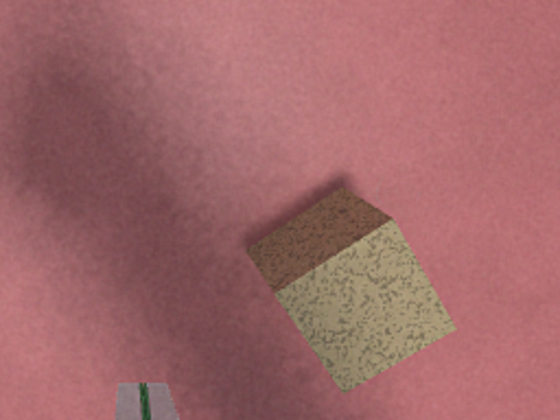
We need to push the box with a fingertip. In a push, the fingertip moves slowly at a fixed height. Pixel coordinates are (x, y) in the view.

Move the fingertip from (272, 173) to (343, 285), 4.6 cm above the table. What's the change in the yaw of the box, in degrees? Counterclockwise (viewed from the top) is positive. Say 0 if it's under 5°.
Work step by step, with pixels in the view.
In the view, it goes mostly down.
The center of mass is at (342, 286). Projected to the push's height, it's at (357, 302).
The push's line passes through the center of mass.
Pushing down, through the center of mass, slides it with almost no turn.
Answer: 0
